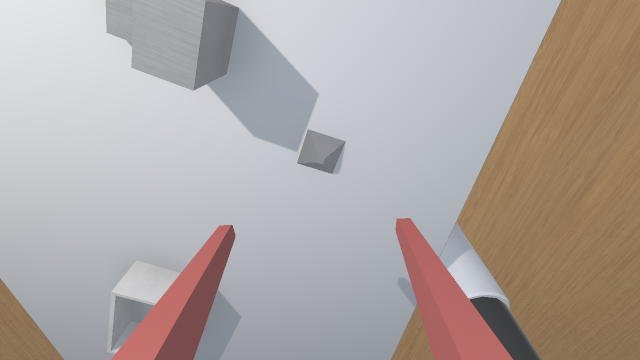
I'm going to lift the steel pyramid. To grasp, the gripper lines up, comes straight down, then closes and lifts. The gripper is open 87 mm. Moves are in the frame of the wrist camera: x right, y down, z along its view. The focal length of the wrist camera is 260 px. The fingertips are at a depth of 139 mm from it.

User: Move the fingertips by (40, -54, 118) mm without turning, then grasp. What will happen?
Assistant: A finger hits the steel pyramid on the way in.

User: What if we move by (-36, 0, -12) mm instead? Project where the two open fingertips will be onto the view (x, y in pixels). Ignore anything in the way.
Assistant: (154, 234) and (329, 228)

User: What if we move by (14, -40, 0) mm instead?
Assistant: (260, 156) and (423, 148)
